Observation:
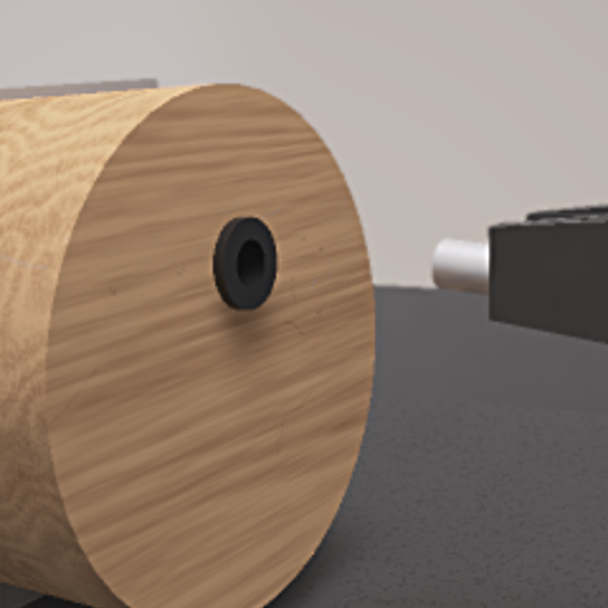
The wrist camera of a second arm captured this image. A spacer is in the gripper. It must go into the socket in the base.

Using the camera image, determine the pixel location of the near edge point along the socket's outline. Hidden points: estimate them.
x=236, y=263

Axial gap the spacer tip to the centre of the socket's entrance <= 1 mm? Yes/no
No

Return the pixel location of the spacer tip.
x=442, y=263

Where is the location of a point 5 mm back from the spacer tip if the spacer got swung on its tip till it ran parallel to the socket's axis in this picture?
x=475, y=264

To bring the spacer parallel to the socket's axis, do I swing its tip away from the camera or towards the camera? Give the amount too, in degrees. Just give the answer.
Away, 1°

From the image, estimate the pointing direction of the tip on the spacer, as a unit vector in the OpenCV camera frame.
[-0.81, -0.21, 0.54]

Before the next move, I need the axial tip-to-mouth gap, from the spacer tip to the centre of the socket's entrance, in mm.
31.3 mm

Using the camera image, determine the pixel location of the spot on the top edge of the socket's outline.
x=251, y=239

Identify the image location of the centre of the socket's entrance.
x=251, y=263

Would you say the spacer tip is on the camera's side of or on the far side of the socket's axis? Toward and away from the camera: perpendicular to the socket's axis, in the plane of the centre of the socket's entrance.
Far side

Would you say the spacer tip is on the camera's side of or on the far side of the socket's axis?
Far side

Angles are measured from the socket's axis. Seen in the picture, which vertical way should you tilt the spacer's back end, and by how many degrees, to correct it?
Up, 6°

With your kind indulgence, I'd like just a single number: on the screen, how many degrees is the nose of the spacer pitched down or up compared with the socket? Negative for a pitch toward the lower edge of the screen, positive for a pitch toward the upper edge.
+6°

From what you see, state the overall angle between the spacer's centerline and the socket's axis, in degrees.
6°
